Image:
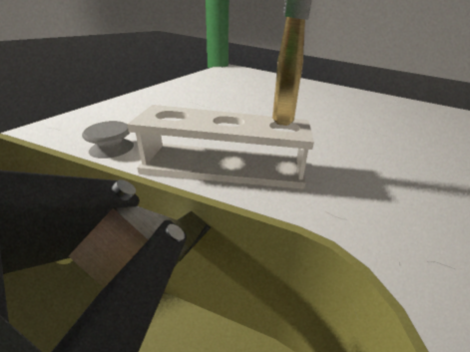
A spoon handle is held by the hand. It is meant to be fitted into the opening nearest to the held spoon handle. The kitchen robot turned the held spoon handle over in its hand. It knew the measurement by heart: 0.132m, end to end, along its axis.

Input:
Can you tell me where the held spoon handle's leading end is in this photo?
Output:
[282, 123]
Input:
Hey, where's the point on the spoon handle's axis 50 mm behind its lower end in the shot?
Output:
[291, 54]
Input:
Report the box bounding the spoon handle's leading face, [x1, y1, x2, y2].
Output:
[276, 121, 289, 125]
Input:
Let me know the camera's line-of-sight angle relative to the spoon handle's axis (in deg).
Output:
64.8°
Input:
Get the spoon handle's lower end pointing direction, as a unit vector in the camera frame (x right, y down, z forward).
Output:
[-0.10, 0.87, 0.49]
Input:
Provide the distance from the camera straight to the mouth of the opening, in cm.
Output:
17.6 cm
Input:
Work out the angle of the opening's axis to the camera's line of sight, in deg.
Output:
64.2°
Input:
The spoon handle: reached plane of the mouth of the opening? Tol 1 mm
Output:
Yes
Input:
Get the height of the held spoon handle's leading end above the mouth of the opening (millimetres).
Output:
0.1 mm
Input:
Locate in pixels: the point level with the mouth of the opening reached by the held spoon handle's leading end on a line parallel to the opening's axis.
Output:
[282, 123]
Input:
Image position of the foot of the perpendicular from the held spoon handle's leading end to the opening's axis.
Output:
[284, 126]
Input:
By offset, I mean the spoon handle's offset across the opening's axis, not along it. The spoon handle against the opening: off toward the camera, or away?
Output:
away
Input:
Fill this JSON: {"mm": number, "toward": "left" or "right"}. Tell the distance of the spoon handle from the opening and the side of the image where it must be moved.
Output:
{"mm": 1.9, "toward": "right"}
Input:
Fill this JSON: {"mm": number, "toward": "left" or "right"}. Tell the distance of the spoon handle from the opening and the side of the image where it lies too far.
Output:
{"mm": 1.9, "toward": "left"}
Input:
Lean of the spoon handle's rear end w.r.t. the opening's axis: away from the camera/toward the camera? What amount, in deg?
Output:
0.0°
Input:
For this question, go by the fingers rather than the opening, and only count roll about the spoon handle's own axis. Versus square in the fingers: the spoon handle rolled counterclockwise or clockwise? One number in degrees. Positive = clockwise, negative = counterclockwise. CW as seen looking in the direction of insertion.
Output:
3.6
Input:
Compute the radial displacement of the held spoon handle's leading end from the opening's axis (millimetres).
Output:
4.6 mm
